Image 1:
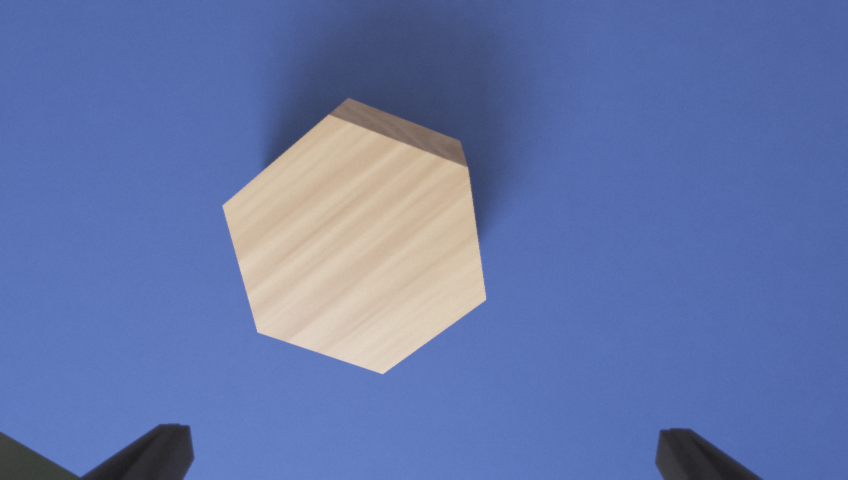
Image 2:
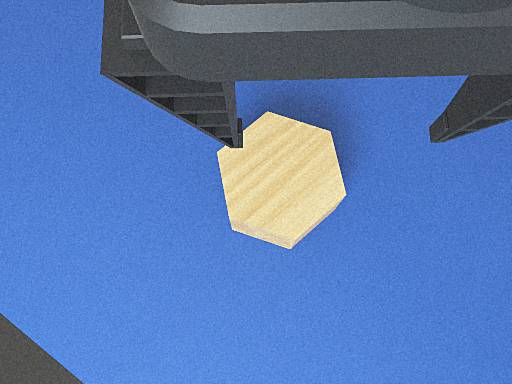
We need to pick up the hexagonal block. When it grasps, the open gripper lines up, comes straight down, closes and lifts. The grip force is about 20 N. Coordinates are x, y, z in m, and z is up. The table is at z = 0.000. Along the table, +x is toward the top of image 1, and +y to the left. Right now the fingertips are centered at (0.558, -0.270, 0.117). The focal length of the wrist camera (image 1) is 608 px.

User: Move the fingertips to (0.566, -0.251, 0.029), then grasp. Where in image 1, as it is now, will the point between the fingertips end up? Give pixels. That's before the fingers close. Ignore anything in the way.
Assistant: (361, 236)

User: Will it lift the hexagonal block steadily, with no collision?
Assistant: Yes
